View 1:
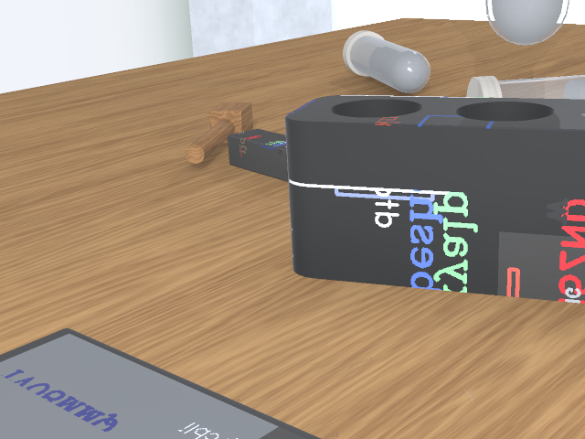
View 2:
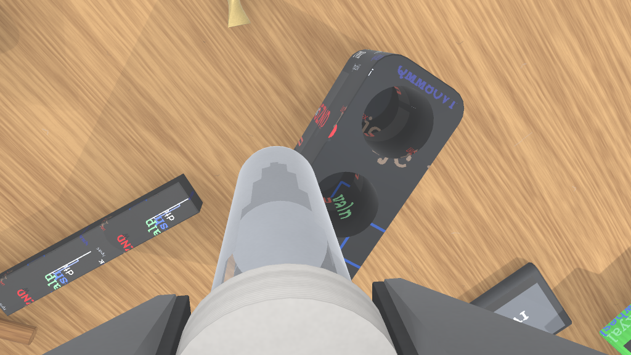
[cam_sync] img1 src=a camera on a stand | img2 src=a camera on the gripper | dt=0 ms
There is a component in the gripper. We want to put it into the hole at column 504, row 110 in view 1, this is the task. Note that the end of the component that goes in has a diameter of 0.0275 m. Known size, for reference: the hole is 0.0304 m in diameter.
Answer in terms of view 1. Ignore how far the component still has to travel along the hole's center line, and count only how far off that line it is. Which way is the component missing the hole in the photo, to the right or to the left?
It's missing it to the right.

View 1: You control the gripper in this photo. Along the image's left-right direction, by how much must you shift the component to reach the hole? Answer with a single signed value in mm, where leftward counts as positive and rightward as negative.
+6 mm

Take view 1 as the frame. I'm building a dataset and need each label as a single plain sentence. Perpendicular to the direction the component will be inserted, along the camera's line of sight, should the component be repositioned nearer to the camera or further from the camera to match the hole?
It should be repositioned nearer to the camera.
